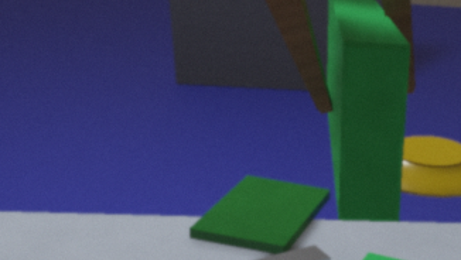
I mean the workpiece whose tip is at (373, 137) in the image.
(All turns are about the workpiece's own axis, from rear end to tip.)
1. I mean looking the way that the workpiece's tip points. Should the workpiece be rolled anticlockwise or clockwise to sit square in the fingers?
Clockwise
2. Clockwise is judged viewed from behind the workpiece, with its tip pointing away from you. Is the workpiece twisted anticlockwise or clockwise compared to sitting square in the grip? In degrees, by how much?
17° anticlockwise
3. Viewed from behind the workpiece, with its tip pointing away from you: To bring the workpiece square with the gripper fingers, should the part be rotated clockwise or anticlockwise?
Clockwise
